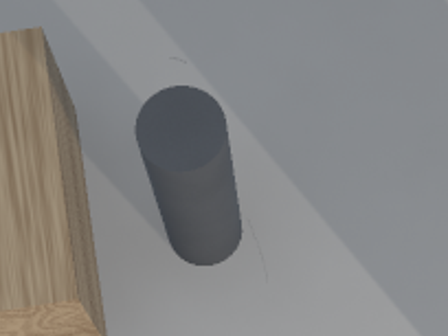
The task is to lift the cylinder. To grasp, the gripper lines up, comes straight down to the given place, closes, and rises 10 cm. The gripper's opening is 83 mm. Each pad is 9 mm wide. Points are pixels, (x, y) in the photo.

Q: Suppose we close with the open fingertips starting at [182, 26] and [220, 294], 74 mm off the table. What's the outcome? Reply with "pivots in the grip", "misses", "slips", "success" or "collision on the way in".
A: success
